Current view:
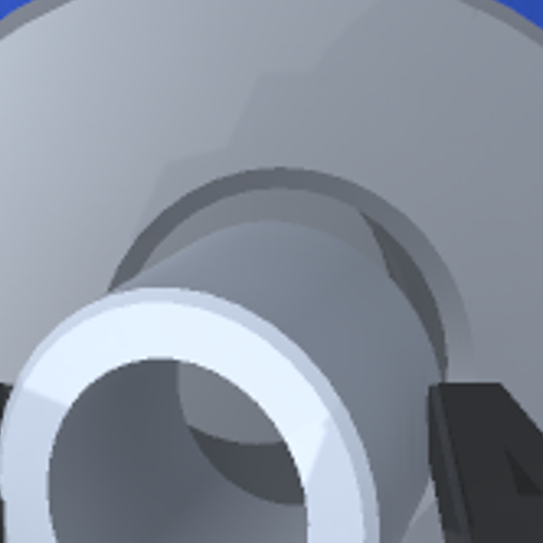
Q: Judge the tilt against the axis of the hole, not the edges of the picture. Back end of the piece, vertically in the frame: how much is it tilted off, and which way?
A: 3°, down

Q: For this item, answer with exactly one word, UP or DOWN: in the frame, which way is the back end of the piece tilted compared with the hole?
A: DOWN

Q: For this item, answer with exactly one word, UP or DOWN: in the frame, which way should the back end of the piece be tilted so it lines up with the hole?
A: UP

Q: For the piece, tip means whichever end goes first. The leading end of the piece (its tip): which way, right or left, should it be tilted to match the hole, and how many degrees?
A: Left, 22°

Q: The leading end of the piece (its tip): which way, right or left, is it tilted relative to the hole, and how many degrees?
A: Right, 22°

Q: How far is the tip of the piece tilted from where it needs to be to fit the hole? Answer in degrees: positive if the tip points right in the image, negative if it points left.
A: +22°

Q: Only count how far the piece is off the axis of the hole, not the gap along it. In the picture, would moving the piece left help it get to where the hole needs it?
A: No
